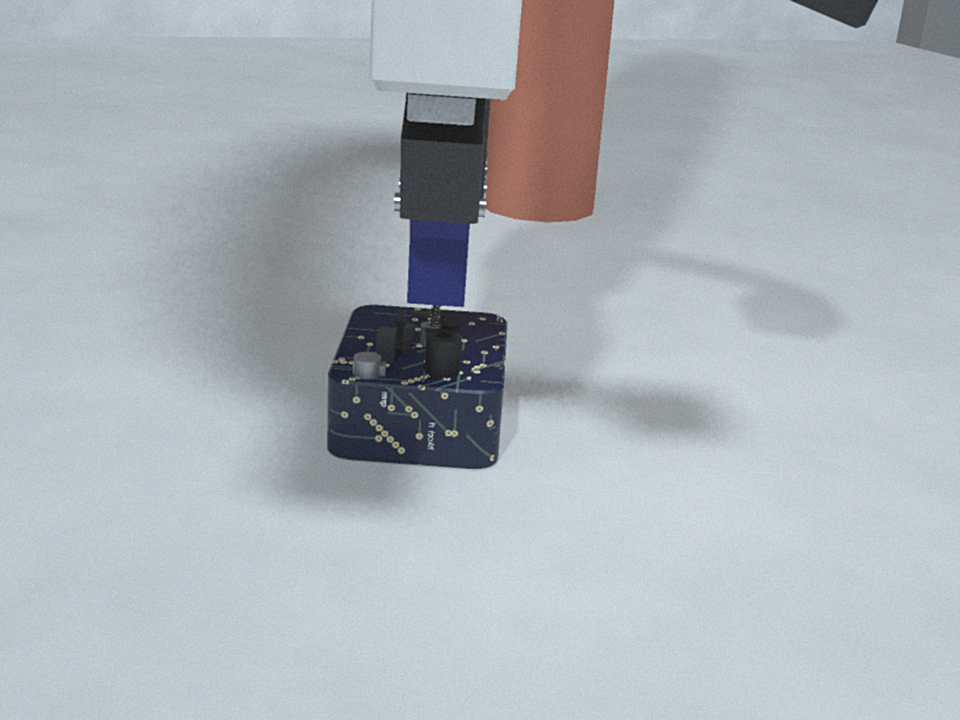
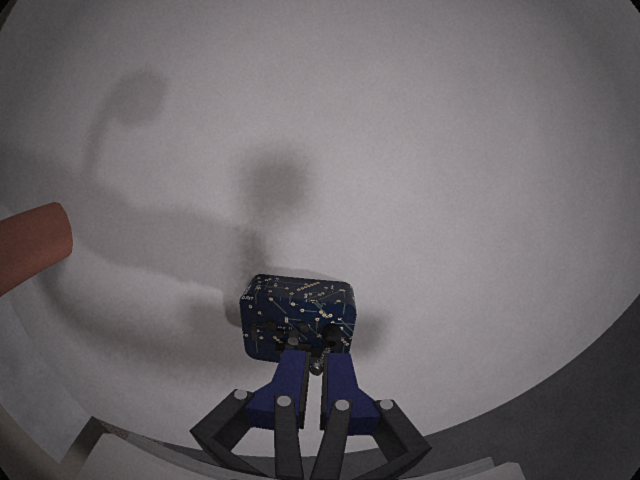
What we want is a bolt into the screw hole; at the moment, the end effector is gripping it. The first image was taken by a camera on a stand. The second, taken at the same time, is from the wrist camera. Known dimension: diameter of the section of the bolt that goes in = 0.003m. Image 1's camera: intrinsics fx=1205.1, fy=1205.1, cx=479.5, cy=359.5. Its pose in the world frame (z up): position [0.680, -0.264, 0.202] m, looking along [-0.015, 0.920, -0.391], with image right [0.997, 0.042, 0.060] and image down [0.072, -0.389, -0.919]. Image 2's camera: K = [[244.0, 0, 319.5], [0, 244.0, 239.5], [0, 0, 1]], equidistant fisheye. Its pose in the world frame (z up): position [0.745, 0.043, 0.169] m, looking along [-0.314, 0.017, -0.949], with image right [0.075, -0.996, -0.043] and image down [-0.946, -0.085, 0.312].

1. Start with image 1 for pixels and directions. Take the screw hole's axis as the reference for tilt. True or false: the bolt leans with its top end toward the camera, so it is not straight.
False

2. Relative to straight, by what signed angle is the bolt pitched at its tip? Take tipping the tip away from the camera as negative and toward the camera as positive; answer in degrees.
+19°
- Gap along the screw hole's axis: 1.5 mm
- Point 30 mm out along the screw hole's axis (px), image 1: (449, 228)
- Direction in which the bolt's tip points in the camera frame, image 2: [0.36, -0.21, 0.91]
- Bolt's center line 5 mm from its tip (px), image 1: (436, 309)

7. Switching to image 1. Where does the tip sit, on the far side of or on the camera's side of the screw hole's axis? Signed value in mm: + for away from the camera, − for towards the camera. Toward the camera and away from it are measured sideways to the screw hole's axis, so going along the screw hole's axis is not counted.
1.7

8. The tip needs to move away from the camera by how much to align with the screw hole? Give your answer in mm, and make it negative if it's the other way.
-1.7
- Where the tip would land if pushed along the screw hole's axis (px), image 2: (327, 347)
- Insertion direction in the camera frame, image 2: [0.04, -0.31, 0.95]
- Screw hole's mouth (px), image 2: (331, 343)
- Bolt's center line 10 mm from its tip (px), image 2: (320, 362)
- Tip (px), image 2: (327, 350)
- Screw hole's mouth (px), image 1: (443, 335)
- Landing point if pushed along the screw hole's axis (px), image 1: (433, 332)
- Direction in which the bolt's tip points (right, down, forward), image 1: [-0.13, 0.99, 0.07]

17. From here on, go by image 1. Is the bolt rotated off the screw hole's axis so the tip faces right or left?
Left

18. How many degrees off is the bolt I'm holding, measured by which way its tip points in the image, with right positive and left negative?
-4°
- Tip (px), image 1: (433, 327)
